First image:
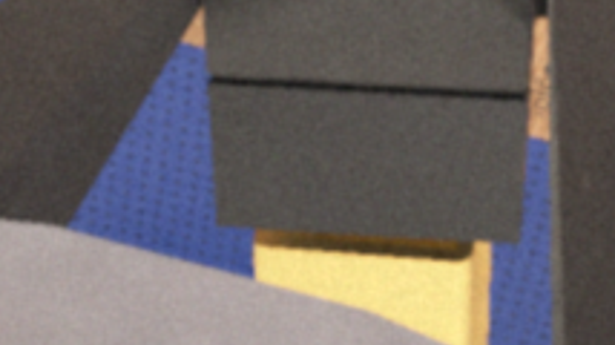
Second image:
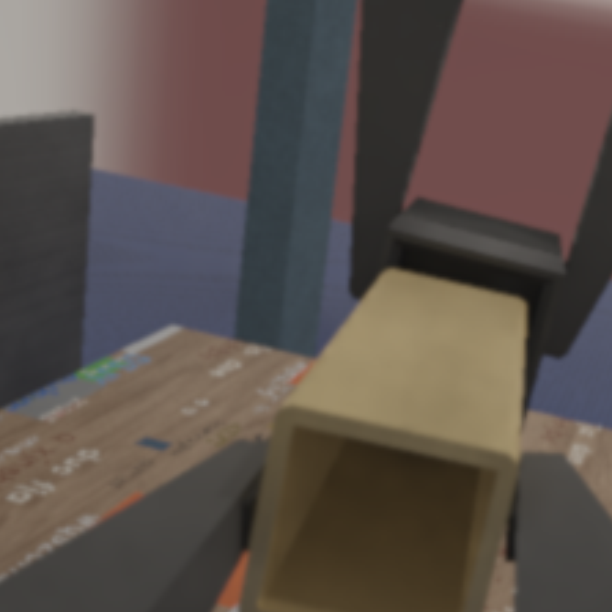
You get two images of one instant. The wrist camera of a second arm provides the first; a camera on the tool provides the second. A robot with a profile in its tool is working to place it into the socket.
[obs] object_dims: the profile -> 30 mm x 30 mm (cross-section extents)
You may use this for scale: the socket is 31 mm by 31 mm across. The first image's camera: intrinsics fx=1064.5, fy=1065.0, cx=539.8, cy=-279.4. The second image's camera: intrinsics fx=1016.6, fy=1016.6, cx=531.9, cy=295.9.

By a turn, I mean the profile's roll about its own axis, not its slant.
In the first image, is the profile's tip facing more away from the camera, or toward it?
Toward

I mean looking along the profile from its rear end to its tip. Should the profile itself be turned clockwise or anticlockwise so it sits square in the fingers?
Anticlockwise
